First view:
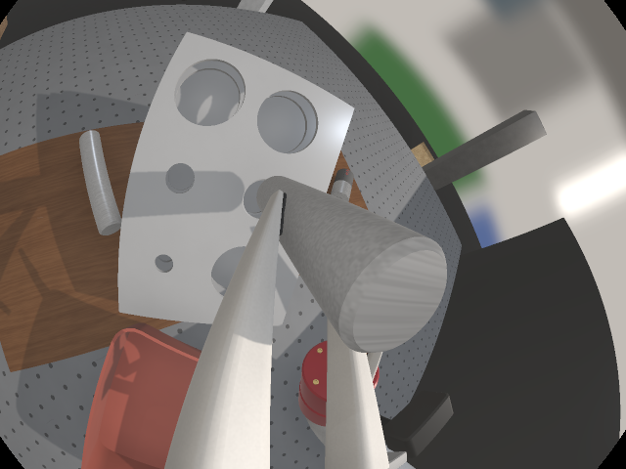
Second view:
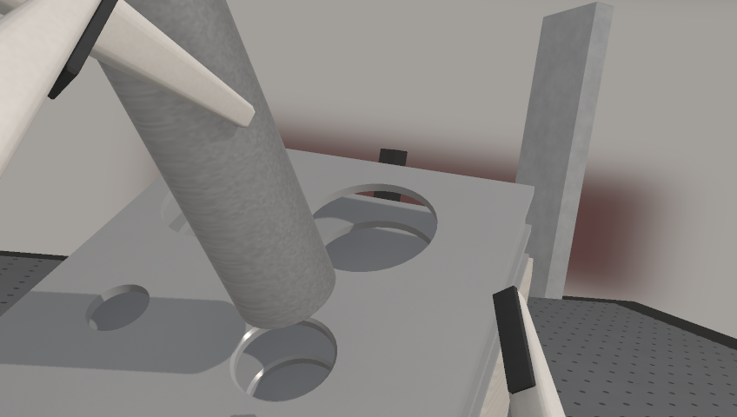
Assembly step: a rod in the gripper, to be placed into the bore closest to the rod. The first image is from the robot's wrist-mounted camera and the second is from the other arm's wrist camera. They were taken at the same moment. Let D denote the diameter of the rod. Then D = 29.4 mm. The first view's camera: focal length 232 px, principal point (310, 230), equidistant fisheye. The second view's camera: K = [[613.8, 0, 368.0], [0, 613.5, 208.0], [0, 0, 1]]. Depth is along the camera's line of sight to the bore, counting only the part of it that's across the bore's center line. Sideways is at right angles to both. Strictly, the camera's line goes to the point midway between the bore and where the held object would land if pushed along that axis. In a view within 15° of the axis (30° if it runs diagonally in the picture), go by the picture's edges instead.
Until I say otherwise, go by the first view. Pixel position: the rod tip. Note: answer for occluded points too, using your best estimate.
(277, 196)
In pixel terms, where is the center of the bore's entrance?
(262, 199)
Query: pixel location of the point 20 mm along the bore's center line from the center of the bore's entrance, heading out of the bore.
(271, 204)
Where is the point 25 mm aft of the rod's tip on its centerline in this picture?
(285, 203)
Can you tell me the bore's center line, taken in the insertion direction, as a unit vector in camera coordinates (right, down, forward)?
[-0.48, -0.29, 0.83]
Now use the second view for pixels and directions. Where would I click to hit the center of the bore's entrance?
(283, 355)
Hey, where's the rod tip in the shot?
(288, 294)
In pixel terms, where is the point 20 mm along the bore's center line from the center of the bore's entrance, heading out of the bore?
(270, 310)
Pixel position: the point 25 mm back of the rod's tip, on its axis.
(257, 228)
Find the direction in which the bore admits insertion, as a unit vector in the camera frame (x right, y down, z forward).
[0.10, 0.79, 0.61]
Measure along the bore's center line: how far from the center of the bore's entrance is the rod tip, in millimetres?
20 mm
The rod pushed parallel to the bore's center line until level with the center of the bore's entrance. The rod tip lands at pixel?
(300, 340)
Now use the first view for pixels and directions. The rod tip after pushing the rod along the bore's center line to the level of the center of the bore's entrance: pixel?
(267, 192)
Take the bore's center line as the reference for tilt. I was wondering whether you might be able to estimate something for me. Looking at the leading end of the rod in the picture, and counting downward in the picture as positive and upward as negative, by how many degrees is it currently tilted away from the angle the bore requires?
-5°
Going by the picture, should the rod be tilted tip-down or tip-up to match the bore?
tip-down
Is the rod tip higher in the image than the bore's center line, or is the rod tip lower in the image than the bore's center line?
Higher
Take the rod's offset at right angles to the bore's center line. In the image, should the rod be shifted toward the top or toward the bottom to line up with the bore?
Toward the bottom
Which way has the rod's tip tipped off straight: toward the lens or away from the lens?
Away from the lens, by 8°.
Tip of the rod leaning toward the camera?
No
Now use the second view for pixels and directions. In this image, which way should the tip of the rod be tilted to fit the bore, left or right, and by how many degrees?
Left, 9 degrees
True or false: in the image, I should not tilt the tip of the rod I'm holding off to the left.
False
